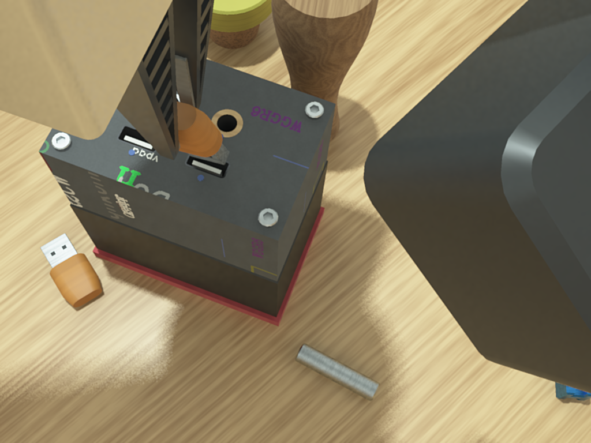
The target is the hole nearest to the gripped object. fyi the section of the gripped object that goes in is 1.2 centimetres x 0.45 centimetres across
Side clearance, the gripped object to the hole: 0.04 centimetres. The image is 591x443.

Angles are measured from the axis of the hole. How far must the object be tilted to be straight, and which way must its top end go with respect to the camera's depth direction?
3 degrees, top end away from the camera
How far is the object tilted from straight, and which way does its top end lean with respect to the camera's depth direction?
3 degrees, top end toward the camera
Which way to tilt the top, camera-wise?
Away from the camera.
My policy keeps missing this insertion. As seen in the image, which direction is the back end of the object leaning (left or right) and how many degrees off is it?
Left, 15 degrees
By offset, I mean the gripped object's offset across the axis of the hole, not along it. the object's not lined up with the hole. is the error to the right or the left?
to the right
